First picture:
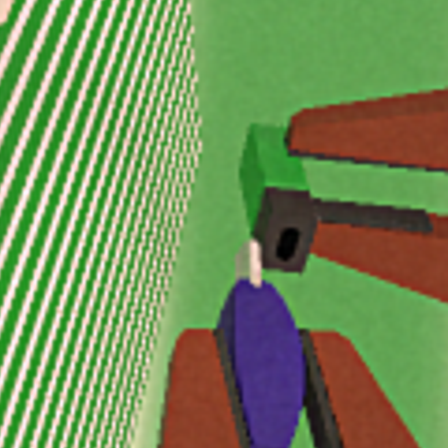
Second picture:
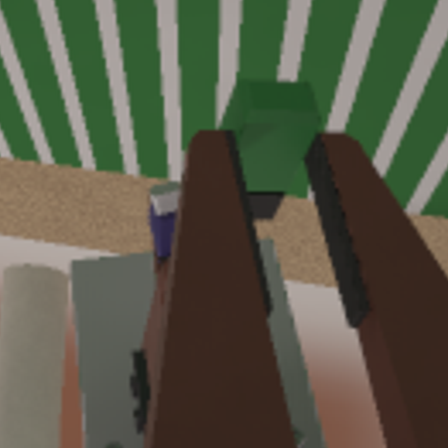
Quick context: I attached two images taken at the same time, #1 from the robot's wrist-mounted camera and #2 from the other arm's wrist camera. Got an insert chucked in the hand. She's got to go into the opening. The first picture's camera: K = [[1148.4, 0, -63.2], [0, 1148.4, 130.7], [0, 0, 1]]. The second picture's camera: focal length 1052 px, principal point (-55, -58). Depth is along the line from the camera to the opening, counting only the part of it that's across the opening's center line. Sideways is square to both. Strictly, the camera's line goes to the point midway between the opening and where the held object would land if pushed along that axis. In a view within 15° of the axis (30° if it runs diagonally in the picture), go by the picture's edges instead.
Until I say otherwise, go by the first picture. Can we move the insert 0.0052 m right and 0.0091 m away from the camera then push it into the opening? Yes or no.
No. Swing the insert's tail end 5° right and 18° towards the camera, pivoting on its tip. Roll it 7° counterclockwise, as seen from its tail end. Then make that move, and push it straight in.

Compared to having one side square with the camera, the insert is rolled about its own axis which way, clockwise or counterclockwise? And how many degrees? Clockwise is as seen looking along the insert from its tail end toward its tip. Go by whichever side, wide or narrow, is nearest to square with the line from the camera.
Unclear from this view: probably between 28° clockwise and 2° counterclockwise. I'd look again from closer, or from another side.
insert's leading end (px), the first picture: (246, 250)
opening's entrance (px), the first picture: (287, 244)
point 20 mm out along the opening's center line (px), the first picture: (312, 346)
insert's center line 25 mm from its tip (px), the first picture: (263, 443)
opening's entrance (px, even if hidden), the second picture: (235, 198)
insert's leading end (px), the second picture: (164, 188)
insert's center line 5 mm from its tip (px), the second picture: (170, 205)
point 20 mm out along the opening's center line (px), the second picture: (206, 266)
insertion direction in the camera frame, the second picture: [0.02, -0.69, -0.73]
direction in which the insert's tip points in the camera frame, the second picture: [-0.30, -0.68, -0.67]
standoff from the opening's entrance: 0.0114 m
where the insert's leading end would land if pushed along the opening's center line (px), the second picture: (178, 146)
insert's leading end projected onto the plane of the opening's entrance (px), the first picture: (235, 197)
